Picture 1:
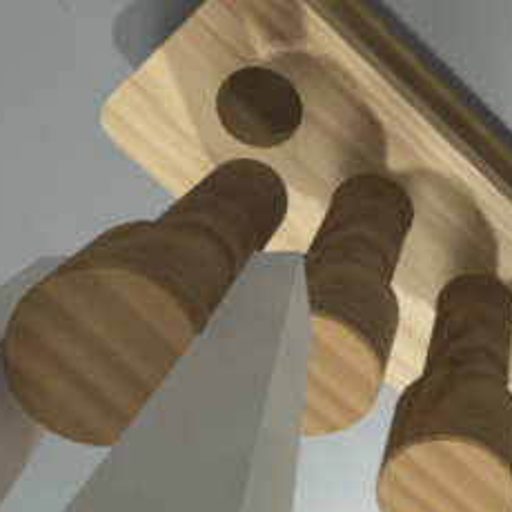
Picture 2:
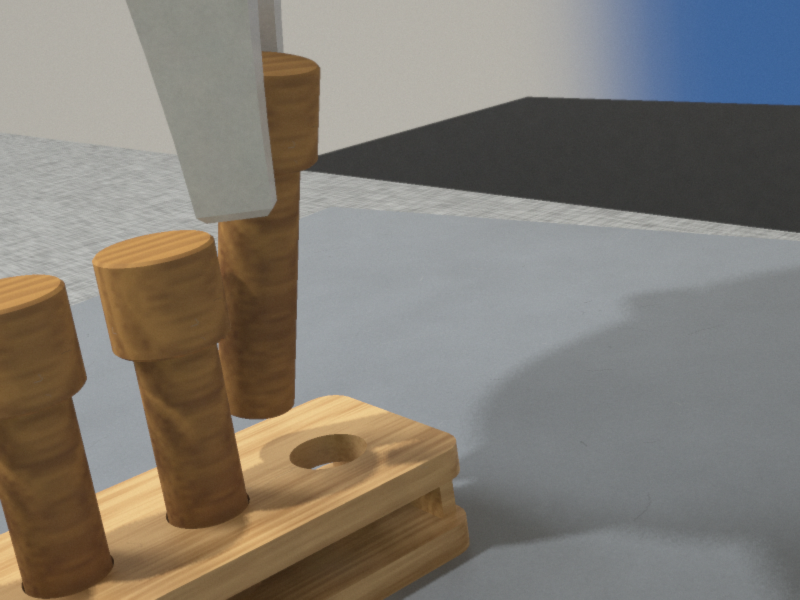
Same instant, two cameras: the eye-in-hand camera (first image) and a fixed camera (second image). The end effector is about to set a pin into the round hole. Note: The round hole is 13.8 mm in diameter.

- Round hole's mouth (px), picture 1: [259, 107]
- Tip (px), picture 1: [244, 200]
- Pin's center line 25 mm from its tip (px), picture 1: [200, 249]
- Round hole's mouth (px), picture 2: [328, 451]
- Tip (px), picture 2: [256, 400]
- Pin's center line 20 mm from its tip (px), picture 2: [257, 295]
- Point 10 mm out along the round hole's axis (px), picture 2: [319, 399]
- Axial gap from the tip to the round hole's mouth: 10.9 mm
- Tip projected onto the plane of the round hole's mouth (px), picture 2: [267, 456]
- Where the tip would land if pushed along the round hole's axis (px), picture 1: [264, 171]

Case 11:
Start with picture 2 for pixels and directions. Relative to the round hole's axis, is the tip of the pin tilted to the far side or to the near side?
Far side

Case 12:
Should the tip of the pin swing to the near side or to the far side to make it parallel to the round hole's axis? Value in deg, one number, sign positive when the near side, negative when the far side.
7.4

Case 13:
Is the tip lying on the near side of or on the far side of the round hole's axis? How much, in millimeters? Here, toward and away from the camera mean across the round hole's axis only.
2.4 mm to the far side

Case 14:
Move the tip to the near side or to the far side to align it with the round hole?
Near side

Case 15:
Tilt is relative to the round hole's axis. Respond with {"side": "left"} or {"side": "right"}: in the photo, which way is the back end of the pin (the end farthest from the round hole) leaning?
{"side": "right"}

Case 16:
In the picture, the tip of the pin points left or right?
left

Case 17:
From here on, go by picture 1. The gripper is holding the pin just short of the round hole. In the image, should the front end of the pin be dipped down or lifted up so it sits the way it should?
up

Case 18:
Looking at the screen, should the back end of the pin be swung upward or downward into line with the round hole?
downward
